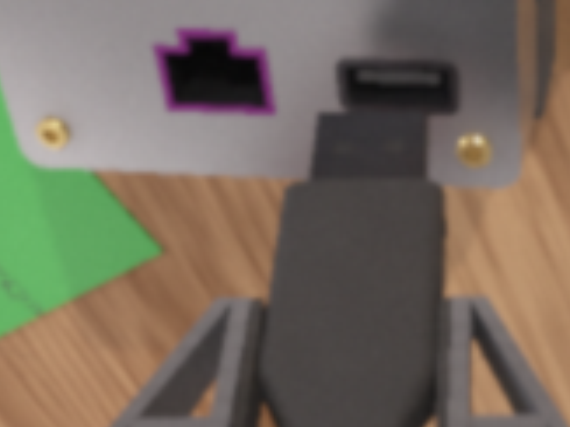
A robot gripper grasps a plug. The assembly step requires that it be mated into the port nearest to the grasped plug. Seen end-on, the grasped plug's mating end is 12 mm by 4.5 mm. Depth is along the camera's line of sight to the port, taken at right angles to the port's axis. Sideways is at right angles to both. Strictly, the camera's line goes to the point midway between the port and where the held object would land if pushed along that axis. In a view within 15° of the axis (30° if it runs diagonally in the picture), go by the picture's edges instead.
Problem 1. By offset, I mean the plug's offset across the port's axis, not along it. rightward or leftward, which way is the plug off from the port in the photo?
leftward
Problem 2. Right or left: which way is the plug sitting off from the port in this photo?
left
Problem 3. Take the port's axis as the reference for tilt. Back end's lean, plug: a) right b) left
a
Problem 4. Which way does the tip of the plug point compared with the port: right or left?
Left
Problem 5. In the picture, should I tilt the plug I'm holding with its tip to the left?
No
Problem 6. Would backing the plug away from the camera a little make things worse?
No
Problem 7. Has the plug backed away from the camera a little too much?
No
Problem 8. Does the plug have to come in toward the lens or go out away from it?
out
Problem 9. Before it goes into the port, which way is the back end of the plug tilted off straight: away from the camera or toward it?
The back end is tilted 9° away from the camera.
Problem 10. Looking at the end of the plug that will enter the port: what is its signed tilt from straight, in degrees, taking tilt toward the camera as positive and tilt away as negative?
9°
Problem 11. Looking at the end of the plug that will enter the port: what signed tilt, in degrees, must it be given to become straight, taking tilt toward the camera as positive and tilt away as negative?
-9°
